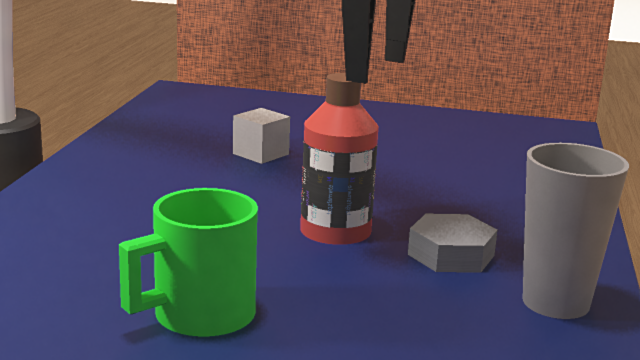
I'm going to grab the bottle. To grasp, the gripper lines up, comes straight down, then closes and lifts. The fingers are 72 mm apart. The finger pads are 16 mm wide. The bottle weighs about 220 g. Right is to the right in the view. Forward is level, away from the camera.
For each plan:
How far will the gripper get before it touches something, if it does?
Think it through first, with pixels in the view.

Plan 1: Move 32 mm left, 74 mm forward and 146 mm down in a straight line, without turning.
Path of the gripper's tip: [376, 71] to [326, 204]
Height above the table: 144 mm to -2 mm
After 49 mm, a finger hits the bottle at [333, 124].
Answer: About 49 mm
